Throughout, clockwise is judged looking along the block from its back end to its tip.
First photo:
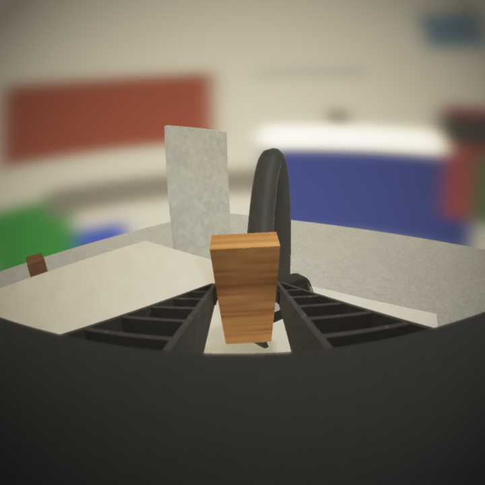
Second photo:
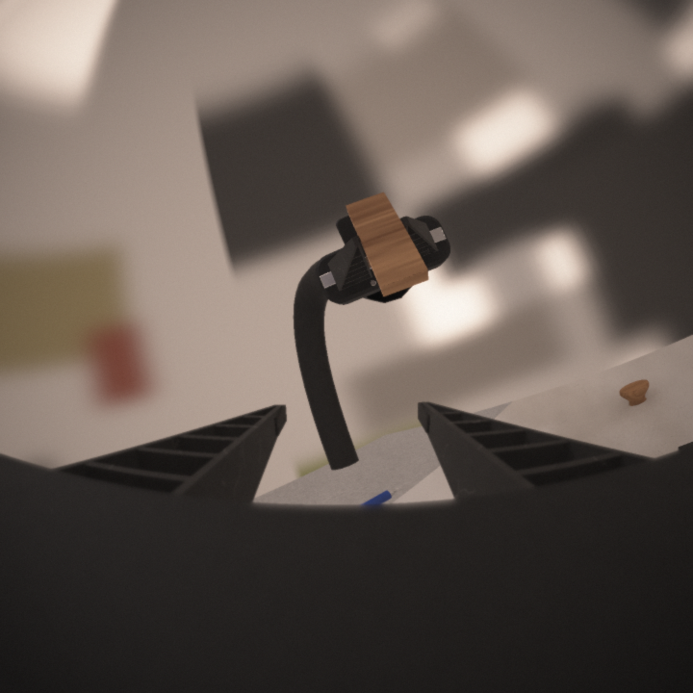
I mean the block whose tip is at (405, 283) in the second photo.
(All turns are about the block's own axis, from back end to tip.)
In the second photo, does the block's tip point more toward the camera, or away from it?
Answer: toward

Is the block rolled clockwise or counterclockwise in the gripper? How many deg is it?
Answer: counterclockwise, 2.3°

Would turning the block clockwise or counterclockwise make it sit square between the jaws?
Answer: clockwise
